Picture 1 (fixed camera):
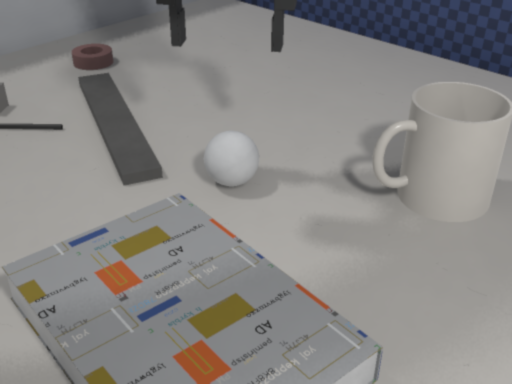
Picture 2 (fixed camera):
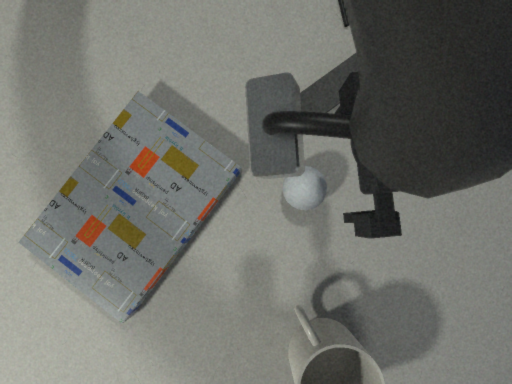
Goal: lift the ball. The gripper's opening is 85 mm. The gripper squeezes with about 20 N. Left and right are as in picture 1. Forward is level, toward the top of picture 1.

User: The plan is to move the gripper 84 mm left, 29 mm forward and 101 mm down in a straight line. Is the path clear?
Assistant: Yes.
